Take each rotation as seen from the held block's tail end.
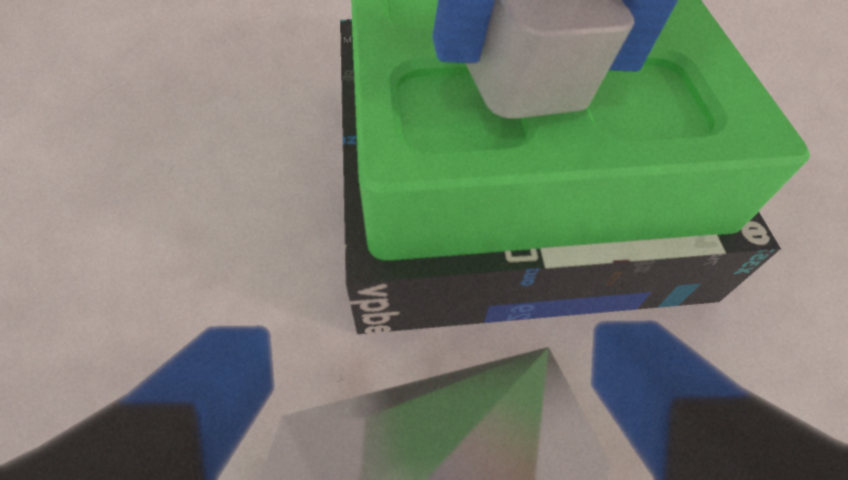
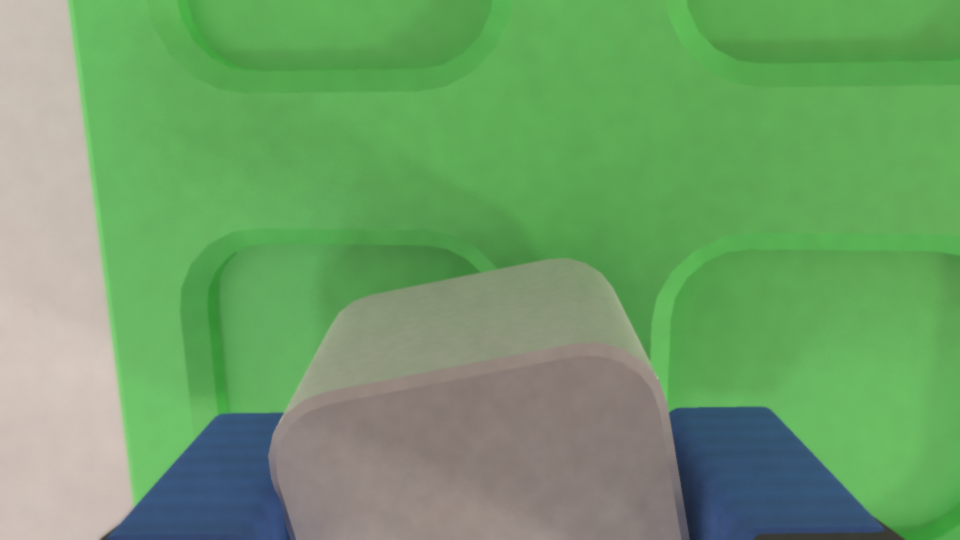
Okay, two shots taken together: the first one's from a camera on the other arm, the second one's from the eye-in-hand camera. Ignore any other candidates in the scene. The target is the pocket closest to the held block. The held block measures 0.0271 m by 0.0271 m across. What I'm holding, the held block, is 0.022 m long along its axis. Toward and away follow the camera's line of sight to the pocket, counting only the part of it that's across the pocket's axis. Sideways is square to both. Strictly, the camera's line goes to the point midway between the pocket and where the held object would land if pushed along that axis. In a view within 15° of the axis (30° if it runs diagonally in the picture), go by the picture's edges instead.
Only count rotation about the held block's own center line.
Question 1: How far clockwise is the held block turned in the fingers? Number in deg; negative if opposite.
-11.0
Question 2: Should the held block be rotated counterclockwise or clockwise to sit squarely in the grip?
Clockwise
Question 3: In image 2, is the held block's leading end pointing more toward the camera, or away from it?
Away
